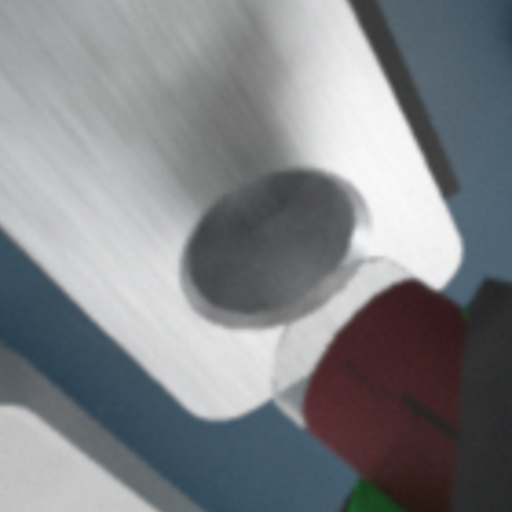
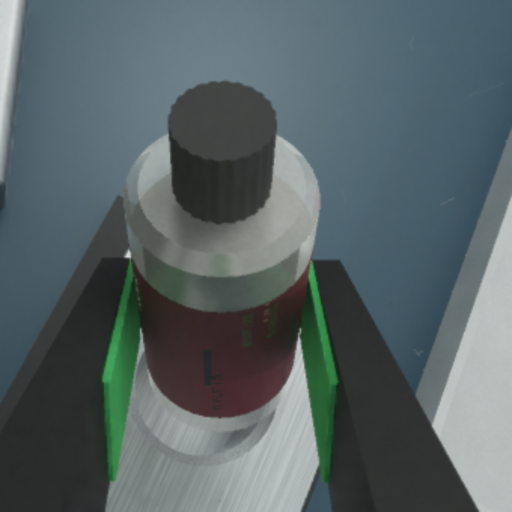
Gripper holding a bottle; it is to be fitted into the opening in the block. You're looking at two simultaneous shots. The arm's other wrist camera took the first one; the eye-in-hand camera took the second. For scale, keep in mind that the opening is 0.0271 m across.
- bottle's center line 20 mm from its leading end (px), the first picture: (440, 412)
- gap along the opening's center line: 18.1 mm
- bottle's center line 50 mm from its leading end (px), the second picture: (221, 195)
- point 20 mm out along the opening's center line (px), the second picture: (229, 368)
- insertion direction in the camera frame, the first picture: [-0.45, -0.66, 0.60]
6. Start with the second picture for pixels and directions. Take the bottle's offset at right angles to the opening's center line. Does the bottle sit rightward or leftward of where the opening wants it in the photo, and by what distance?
Leftward, 1.1 mm
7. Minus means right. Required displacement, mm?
-1.1 mm
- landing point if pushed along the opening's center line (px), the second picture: (198, 382)
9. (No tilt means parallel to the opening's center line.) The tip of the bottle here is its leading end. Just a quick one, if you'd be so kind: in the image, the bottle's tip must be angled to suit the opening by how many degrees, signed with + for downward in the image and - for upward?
-17°
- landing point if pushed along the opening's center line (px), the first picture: (284, 248)
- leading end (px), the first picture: (331, 329)
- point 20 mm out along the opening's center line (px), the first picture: (329, 343)
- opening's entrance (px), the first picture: (278, 253)
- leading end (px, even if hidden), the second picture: (220, 367)
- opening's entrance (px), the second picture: (204, 384)
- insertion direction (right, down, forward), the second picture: [-0.25, 0.33, 0.91]
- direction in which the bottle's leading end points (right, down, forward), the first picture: [-0.74, -0.53, 0.41]
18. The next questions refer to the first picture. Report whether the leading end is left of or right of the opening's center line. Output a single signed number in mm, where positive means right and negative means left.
1.2
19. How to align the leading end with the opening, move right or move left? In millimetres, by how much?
left, 1.2 mm
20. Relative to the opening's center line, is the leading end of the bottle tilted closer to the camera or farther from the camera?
closer
